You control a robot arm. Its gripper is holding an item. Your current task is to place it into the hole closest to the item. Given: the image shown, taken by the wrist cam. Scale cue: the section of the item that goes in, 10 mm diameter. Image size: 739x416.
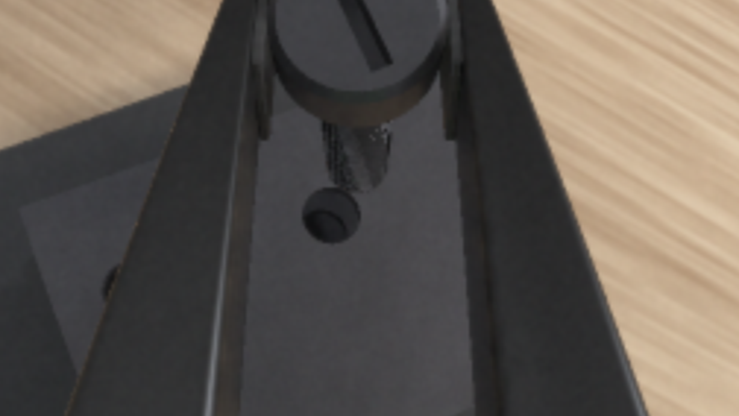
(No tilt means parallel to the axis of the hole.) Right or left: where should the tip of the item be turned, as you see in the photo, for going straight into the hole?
left
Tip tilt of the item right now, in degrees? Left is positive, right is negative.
-7.2°
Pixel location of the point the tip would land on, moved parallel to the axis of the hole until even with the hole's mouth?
(342, 193)
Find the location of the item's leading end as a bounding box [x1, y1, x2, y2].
[326, 135, 387, 193]
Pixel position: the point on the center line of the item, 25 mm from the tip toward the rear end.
(357, 115)
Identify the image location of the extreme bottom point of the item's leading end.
(357, 193)
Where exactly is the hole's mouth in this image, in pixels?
(331, 215)
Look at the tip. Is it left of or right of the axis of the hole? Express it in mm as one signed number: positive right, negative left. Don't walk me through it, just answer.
2.0
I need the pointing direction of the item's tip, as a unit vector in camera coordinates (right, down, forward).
[0.00, 0.40, 0.92]
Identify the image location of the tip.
(357, 164)
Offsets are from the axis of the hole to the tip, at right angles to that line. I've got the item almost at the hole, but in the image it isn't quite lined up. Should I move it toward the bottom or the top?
bottom
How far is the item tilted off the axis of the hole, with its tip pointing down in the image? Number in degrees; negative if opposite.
0.5
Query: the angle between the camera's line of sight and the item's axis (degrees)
15.3
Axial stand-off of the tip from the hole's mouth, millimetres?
Can't tell exactly from nearly end-on: about 14 to 33 mm. A side view would settle it.
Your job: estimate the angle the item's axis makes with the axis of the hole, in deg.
7.2
